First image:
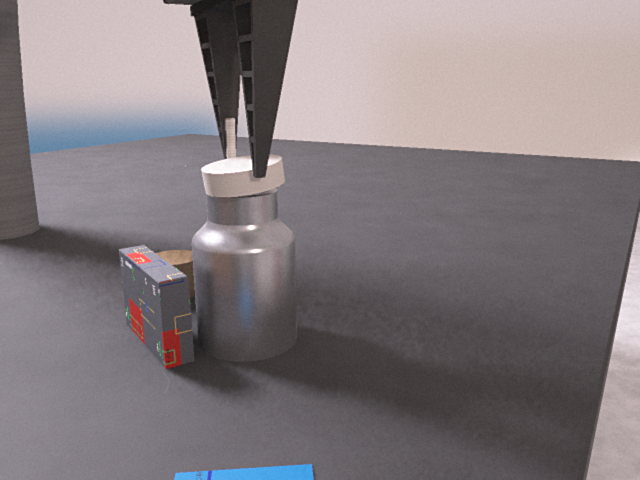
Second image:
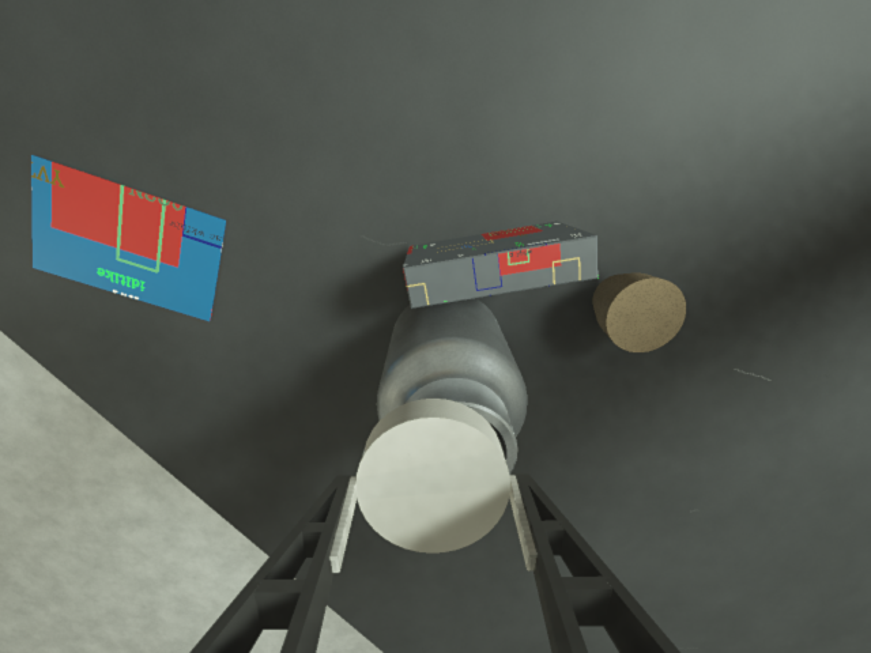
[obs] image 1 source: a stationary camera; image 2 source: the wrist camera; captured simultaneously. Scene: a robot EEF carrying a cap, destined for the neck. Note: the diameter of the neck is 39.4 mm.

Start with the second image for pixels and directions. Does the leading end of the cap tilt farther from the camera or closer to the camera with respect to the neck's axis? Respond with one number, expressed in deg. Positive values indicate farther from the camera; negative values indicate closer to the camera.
7

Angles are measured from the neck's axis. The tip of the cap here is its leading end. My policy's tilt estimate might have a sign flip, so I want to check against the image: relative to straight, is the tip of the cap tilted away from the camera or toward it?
The tip is tilted away from the camera.

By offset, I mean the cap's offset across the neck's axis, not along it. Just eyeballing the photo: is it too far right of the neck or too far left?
It's too far left.

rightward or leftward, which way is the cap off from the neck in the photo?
leftward
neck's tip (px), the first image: [241, 189]
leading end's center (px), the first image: [245, 186]
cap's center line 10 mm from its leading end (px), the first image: [242, 168]
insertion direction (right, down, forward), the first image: [0.00, 0.96, 0.28]
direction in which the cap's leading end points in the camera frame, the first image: [0.12, 0.94, 0.33]
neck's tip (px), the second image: [456, 456]
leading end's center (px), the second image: [433, 462]
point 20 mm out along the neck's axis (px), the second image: [460, 505]
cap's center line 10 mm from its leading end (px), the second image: [433, 482]
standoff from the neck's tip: 2.9 mm
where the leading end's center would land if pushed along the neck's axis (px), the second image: [433, 456]
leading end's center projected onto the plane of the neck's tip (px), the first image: [245, 191]

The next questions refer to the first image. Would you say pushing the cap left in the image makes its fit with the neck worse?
No

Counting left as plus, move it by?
2.1 mm
